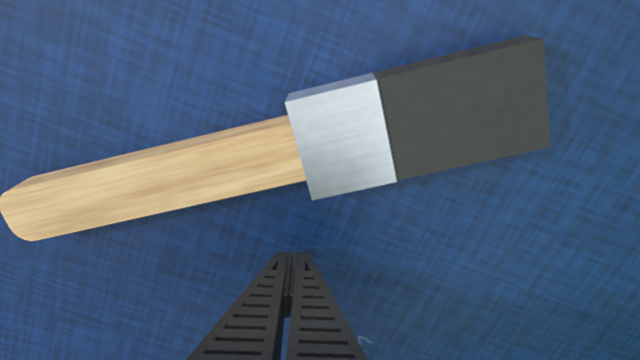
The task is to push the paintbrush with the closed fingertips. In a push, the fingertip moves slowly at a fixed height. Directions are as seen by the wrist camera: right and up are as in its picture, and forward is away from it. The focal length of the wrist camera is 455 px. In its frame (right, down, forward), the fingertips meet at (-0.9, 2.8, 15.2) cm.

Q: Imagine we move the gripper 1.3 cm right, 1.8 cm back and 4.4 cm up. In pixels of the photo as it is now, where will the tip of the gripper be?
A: (332, 127)

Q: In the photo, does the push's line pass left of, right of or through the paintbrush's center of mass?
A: Right of it

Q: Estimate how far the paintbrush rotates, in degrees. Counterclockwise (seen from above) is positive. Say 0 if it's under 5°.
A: 14

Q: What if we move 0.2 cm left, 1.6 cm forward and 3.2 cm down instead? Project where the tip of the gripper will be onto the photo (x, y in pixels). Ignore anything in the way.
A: (289, 342)
